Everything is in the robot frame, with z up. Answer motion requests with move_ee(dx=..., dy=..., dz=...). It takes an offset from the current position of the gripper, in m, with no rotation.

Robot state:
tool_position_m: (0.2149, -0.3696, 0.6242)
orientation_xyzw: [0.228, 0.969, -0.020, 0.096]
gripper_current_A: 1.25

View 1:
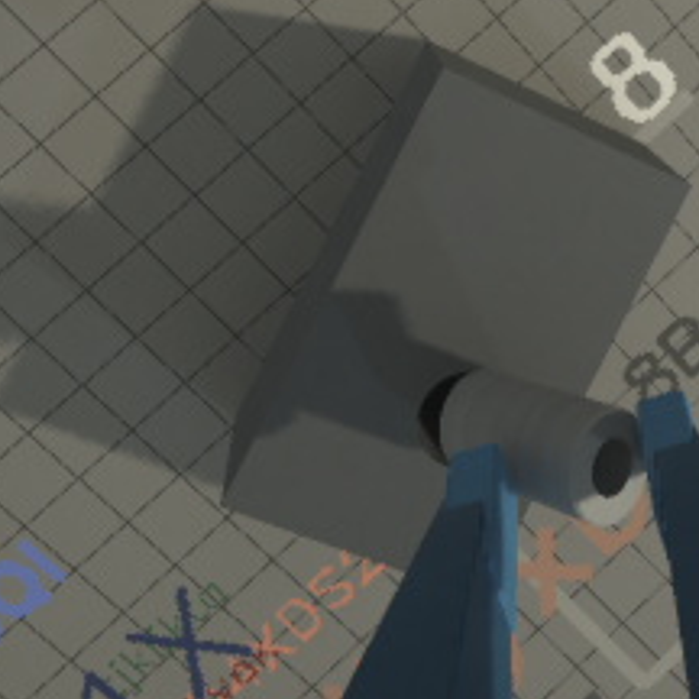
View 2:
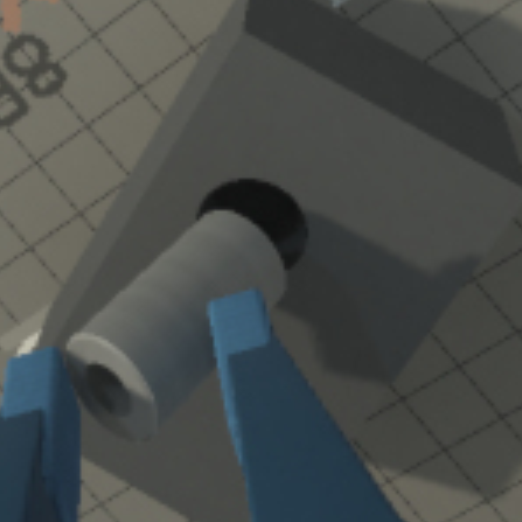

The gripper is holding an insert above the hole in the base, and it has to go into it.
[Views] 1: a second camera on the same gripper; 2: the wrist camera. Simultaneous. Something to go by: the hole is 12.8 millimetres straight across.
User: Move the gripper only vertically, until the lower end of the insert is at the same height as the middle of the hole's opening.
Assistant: move_ee(dx=0.0000, dy=0.0000, dz=-0.0033)
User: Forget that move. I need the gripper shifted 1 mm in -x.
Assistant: move_ee(dx=-0.0010, dy=0.0000, dz=0.0000)
